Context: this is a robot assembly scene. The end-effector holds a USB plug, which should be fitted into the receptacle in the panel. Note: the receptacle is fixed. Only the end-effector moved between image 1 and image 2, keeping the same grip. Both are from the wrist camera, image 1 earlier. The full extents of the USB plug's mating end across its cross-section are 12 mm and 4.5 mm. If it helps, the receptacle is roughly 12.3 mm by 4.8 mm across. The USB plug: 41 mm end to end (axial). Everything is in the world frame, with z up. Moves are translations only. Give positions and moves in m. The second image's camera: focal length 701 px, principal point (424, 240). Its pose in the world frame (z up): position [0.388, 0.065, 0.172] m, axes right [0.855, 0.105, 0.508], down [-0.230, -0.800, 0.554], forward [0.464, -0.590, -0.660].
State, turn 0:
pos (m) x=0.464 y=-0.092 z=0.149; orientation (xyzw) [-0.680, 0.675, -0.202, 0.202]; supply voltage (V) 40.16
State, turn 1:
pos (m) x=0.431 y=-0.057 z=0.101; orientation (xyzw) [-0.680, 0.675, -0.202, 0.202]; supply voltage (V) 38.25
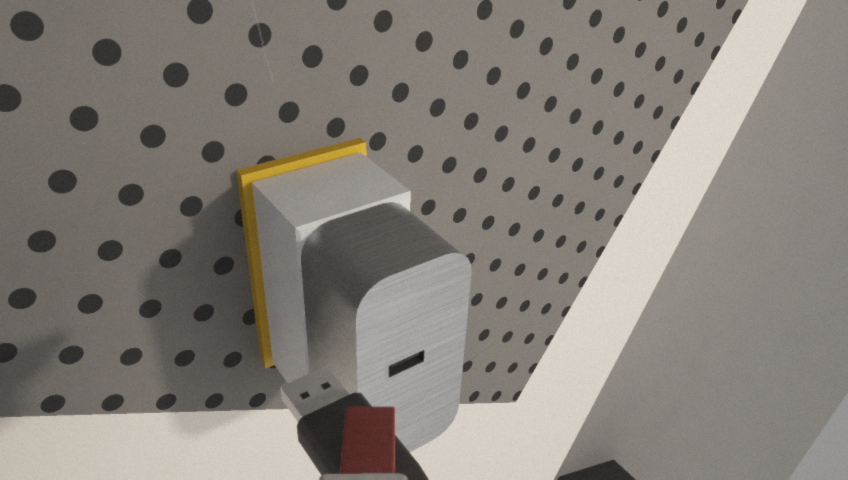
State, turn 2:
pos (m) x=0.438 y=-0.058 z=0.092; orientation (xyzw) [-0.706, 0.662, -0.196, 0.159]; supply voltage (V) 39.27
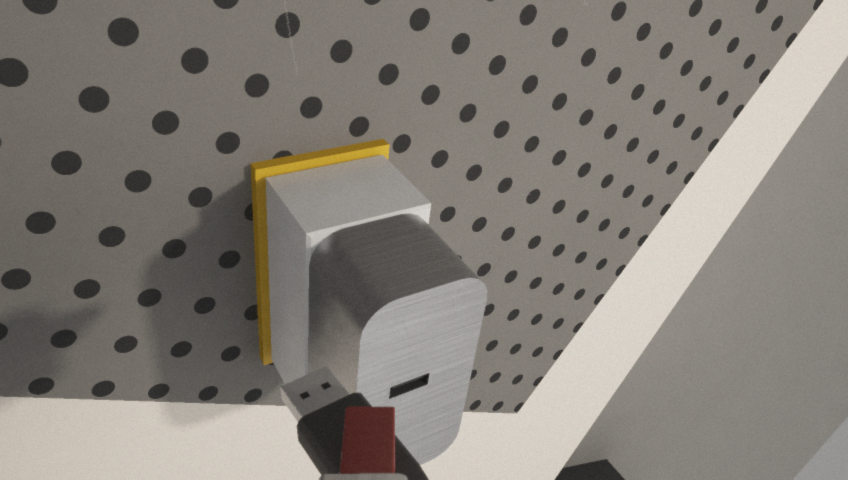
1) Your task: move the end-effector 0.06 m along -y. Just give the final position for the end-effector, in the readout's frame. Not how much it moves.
x=0.438 y=-0.118 z=0.092
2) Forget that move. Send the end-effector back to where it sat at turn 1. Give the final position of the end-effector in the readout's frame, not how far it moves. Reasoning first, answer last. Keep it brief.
Now at x=0.438 y=-0.058 z=0.092
Move by x=-0.007 y=0.001 z=0.009
x: 0.438 - 0.007 = 0.431
y: -0.058 + 0.001 = -0.057
z: 0.092 + 0.009 = 0.101
Answer: x=0.431 y=-0.057 z=0.101
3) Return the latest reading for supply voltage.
39.27 V
